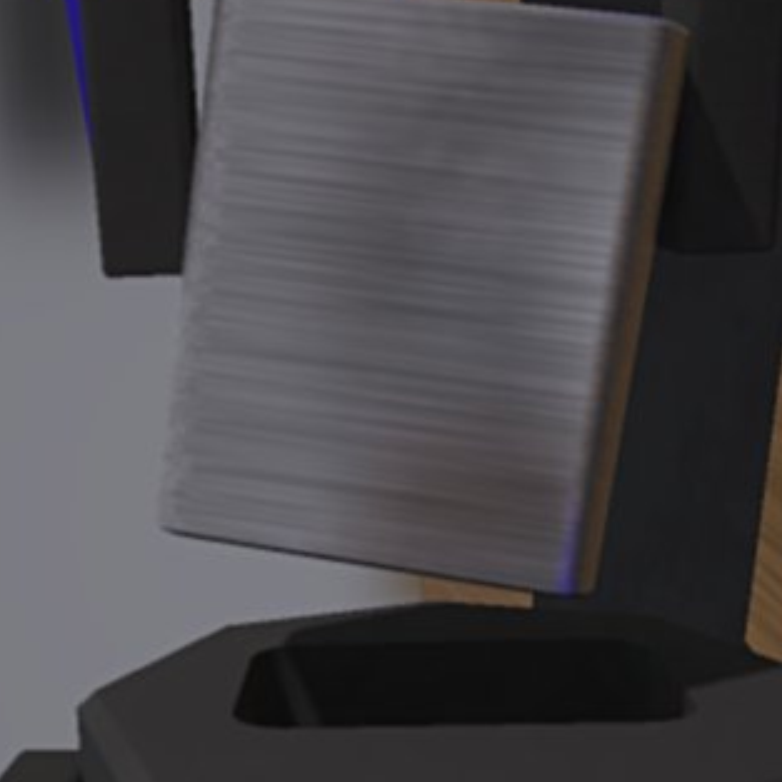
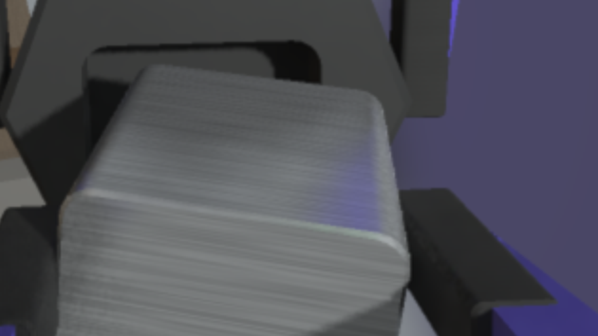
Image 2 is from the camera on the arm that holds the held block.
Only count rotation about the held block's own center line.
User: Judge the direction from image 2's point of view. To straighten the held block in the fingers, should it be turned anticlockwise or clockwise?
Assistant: Anticlockwise

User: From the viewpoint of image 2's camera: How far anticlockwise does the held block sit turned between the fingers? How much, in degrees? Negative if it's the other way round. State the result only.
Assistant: -8
